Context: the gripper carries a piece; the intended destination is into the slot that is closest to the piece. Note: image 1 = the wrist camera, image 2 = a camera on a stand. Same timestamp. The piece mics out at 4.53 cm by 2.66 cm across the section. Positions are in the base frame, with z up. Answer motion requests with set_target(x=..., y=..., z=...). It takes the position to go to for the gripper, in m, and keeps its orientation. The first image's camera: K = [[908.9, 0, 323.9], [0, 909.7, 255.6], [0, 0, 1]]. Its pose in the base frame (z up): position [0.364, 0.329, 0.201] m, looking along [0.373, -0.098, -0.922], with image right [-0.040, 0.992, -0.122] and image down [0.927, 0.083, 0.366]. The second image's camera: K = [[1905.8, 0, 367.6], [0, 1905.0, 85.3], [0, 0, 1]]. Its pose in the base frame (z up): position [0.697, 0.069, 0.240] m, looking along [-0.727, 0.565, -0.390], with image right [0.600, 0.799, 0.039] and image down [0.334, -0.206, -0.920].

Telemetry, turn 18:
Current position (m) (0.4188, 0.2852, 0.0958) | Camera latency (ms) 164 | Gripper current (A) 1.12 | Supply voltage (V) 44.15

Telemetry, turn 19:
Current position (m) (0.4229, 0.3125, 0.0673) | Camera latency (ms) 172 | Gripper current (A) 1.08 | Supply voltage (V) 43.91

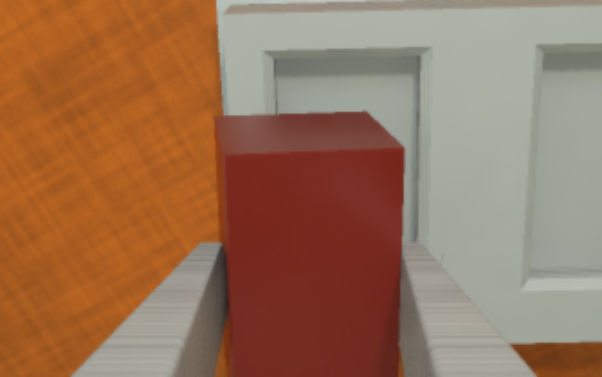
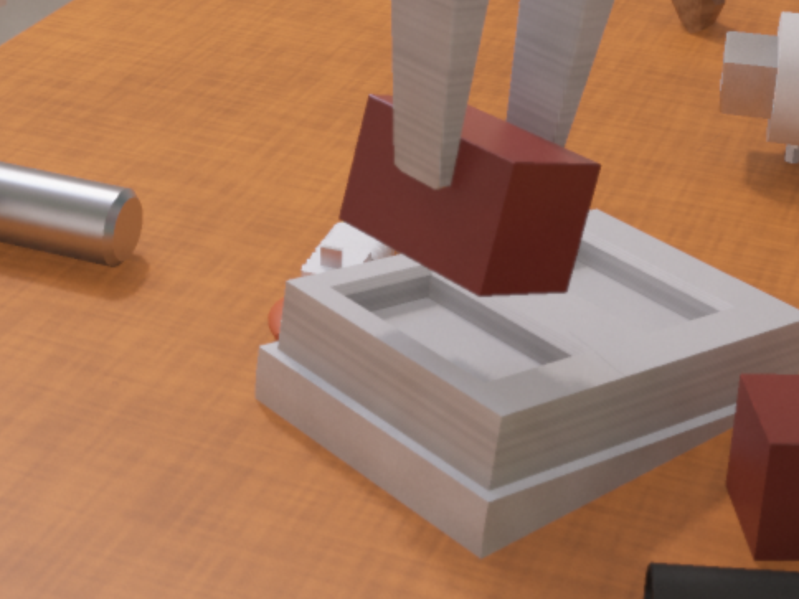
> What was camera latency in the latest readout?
172 ms

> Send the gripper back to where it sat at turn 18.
set_target(x=0.4188, y=0.2852, z=0.0958)

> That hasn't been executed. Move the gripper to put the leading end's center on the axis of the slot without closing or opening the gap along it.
set_target(x=0.4171, y=0.3228, z=0.0660)
